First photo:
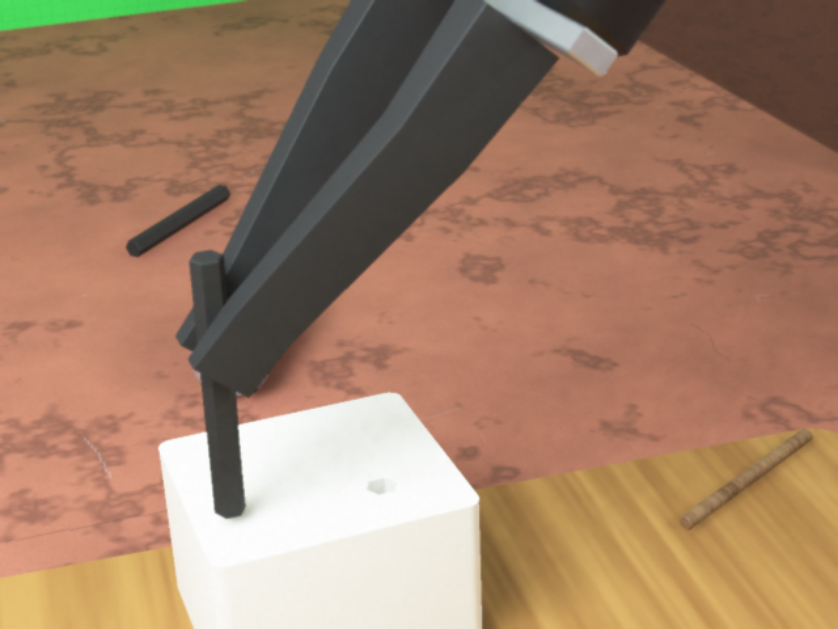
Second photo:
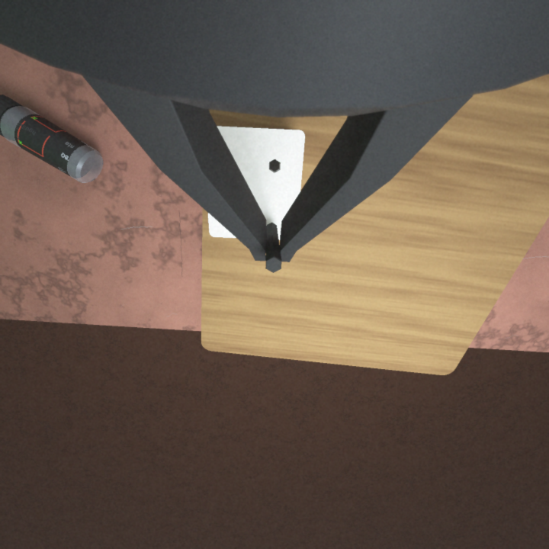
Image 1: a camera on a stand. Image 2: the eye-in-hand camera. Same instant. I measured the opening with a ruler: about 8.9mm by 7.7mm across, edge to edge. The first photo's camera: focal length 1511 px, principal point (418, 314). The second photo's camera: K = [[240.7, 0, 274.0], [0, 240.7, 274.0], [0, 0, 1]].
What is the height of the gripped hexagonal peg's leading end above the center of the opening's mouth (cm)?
0.3 cm

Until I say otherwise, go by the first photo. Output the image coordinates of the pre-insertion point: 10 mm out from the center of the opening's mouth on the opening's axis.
(380, 453)

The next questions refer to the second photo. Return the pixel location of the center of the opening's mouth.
(274, 165)

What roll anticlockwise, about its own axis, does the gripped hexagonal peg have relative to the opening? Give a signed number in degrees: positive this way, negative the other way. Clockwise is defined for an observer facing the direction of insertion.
0

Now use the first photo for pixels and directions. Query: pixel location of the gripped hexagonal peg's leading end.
(230, 511)

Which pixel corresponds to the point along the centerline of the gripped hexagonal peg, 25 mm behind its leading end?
(222, 428)

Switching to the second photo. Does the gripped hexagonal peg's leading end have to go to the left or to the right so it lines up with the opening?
Right

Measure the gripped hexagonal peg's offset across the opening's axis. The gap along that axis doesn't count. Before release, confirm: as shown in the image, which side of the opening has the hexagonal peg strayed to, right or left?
Left

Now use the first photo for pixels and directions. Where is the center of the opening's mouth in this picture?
(381, 485)

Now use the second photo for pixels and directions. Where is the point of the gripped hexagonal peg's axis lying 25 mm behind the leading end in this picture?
(272, 236)

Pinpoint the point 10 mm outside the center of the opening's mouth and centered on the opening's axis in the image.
(274, 166)

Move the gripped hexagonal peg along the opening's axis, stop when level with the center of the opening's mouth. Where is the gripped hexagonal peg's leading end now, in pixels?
(271, 226)

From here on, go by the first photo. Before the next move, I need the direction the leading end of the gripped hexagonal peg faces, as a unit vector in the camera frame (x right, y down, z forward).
[0.02, 0.89, 0.46]

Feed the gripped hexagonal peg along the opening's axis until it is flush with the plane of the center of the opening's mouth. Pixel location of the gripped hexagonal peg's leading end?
(231, 520)

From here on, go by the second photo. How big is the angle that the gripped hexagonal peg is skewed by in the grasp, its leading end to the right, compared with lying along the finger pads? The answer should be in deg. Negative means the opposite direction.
-2

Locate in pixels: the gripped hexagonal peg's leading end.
(271, 227)

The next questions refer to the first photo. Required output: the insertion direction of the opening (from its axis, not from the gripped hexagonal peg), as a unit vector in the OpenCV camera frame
[0.04, 0.90, 0.44]

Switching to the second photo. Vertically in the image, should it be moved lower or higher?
Higher

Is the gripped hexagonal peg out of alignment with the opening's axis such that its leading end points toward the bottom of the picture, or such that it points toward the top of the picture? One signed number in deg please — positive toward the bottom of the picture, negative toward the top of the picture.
1

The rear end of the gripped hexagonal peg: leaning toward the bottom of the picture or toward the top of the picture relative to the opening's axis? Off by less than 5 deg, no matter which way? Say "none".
none
